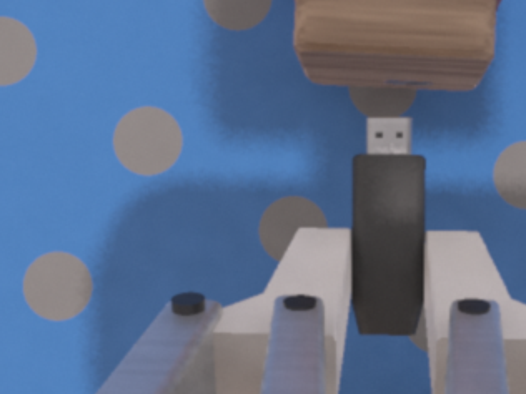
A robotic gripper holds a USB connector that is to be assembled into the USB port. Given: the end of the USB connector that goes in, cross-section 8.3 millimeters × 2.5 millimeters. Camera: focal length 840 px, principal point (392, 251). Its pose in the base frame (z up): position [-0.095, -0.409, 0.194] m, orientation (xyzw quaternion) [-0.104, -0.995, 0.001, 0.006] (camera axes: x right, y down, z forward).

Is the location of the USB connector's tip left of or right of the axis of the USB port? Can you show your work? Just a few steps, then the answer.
Tip at (389, 117), USB port at (408, 82)
Gap along the axis ≈ 10.2 mm
Pushed straight in, it lands at (391, 61)
Its miss has a component of 17.3 px left
Scale that way ≈ 5.2 px/mm
Offset = 17.3 / 5.2 = 3.3 mm
Answer: Left

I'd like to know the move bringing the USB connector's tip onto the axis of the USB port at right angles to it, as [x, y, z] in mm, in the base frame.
[-3.4, 0.9, -18.0]

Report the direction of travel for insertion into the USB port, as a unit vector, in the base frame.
[-0.25, -0.97, 0.00]

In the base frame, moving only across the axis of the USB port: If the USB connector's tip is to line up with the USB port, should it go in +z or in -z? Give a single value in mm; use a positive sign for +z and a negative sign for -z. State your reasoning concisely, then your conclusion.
Move right ≈ 3.3 mm, along [-0.97, 0.25, 0.01]
Move away from the camera ≈ 18.1 mm, along [-0.01, 0.00, -1.00]
z: 3.3 × 0.01 + 18.1 × -1.0 = -18.1 mm
Answer: -18.1

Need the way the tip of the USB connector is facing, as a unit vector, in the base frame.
[-0.22, -0.98, 0.02]

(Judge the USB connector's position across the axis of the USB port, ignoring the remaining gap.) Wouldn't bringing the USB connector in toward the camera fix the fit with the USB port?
No

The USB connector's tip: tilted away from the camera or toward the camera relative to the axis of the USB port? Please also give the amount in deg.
1° toward

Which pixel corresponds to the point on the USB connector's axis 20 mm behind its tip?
(388, 227)

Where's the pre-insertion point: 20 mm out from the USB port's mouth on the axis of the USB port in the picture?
(404, 180)

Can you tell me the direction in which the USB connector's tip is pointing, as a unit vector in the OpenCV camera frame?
[0.01, -1.00, -0.02]

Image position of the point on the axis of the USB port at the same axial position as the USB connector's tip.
(406, 132)

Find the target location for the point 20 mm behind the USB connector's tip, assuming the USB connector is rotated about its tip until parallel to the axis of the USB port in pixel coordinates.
(384, 227)
